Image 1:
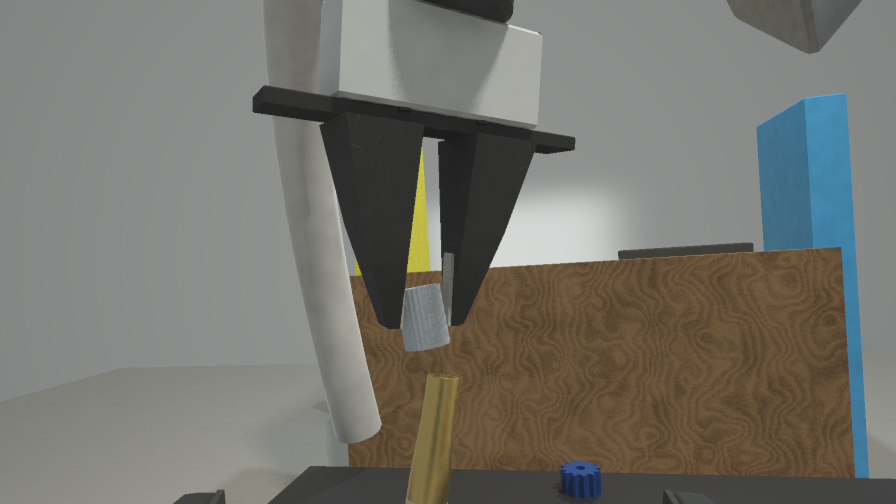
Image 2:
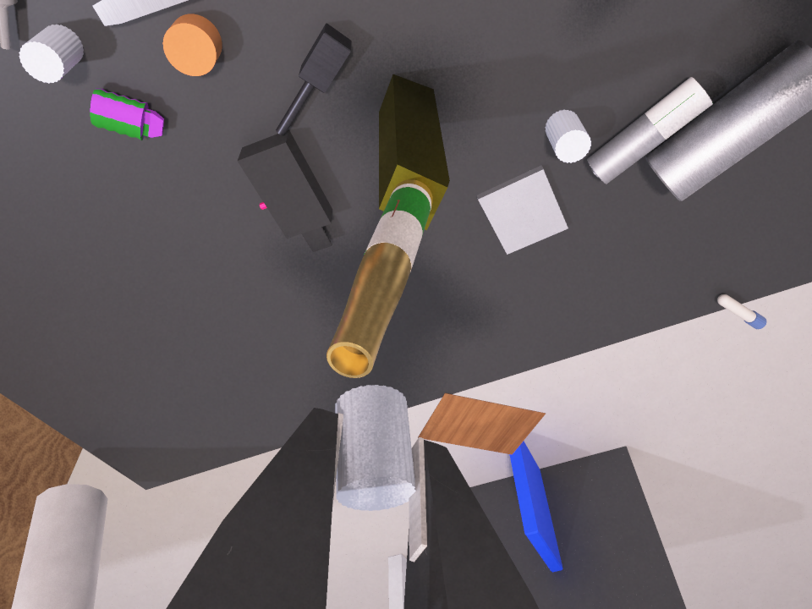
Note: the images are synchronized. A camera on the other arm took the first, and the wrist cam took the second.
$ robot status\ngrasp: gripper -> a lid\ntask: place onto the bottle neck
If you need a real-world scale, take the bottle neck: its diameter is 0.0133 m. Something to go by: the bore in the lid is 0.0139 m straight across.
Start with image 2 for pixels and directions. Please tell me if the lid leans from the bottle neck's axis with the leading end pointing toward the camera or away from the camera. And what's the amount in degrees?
Toward, 7°
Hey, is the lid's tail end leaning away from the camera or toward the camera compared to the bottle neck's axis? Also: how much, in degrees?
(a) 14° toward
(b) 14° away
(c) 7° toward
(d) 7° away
d
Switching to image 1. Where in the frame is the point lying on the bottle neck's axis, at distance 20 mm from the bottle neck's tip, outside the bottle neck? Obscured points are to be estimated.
x=449, y=328
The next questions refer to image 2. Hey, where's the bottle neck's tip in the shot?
x=349, y=361
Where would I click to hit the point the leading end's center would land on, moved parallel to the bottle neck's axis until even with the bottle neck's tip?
x=380, y=374
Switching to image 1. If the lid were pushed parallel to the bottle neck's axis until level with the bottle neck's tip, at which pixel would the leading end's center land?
x=423, y=374
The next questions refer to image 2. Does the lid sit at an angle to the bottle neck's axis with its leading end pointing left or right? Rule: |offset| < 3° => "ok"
Left
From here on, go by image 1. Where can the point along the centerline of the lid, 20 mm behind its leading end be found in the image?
x=418, y=298
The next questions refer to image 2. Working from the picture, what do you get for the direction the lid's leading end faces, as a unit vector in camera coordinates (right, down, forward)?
[-0.09, -0.75, 0.66]
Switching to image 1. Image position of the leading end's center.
x=427, y=346
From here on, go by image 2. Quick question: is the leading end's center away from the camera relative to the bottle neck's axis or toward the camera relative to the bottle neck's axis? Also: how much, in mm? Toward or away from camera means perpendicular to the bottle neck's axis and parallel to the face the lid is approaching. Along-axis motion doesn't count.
Away, 1 mm
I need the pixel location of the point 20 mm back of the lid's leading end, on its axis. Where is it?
x=375, y=476
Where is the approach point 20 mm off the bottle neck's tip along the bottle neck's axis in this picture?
x=328, y=415
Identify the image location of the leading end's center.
x=371, y=404
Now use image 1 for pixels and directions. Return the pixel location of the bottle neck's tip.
x=443, y=376
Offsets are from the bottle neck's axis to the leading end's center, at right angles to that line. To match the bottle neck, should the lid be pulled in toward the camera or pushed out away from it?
Pushed out
